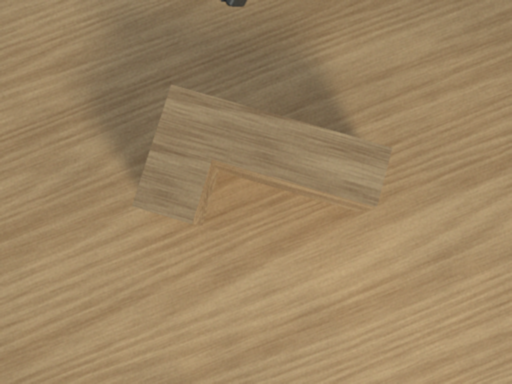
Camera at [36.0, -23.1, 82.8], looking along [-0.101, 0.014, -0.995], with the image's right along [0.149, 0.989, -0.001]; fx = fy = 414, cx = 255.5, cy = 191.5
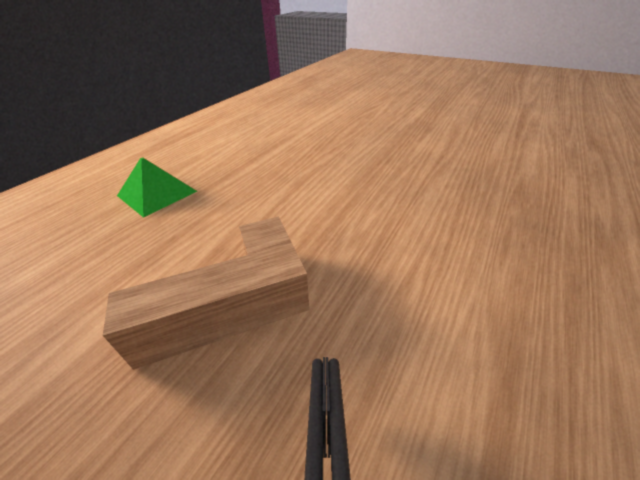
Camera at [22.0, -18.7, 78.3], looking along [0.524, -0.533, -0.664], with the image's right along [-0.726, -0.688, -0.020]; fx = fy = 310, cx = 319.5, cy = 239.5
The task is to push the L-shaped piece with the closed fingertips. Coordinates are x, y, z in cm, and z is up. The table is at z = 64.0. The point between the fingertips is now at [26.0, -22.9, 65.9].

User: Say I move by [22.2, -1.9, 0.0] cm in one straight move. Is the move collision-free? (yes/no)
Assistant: no
